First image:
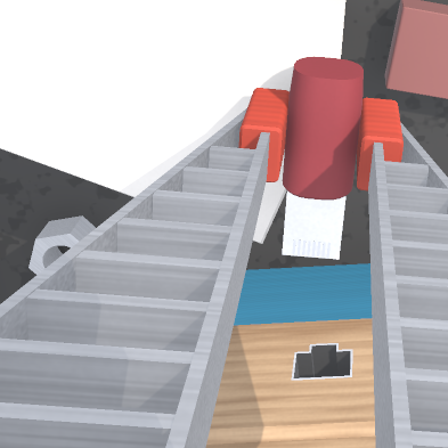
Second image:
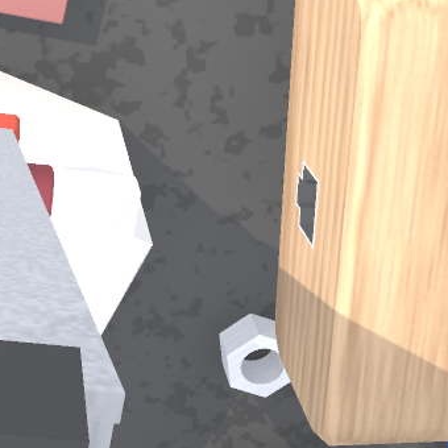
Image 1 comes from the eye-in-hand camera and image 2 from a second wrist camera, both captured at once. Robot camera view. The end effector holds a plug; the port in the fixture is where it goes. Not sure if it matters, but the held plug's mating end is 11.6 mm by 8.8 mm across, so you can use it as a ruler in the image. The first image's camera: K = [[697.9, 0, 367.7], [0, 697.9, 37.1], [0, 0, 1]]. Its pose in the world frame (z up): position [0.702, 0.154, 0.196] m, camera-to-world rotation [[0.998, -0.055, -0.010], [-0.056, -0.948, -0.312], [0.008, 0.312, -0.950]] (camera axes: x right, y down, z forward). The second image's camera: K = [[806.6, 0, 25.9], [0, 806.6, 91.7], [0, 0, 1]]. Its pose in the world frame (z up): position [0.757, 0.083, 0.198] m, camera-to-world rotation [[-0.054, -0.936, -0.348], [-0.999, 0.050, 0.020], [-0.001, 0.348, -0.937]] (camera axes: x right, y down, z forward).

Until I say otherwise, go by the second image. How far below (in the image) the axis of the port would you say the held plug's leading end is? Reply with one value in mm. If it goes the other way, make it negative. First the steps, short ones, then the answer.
Leading end at (133, 214), port at (308, 204)
Gap along the axis ≈ 30.8 mm
Pushed straight in, it lands at (309, 206)
Its miss has a component of 2.0 px toward the bottom of the picture
Scale that way ≈ 5.77 px/mm
Offset = 2.0 / 5.77 = 0.3 mm
Final answer: +0.3
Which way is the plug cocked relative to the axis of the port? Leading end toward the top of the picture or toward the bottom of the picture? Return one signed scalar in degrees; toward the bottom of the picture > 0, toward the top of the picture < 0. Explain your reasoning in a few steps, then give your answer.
Leading end at (133, 214)
10 mm back along its center line: (77, 208)
If it were straight, that would be at (77, 217)
The difference has a component of 8.2 px toward the top of the picture
At about 5.75 px/mm, that's 8.2 / 5.75 = 1.4 mm
Its rear end leans asin(1.4 / 10) = 8° that way, so its leading end points toward the bottom of the picture
Final answer: +8
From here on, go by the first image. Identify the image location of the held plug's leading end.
(311, 248)
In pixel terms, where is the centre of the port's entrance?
(322, 364)
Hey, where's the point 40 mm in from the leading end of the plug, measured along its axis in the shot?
(328, 68)
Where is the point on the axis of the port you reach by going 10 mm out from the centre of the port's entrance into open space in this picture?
(319, 327)
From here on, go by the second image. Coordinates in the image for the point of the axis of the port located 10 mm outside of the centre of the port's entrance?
(251, 206)
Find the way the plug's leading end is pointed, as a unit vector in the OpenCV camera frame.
[0.99, 0.10, 0.04]
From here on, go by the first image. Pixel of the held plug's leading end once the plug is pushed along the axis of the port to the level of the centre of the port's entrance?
(322, 367)
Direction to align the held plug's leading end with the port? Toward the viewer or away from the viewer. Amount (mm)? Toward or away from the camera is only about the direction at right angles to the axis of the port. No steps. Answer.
Away, 0.7 mm
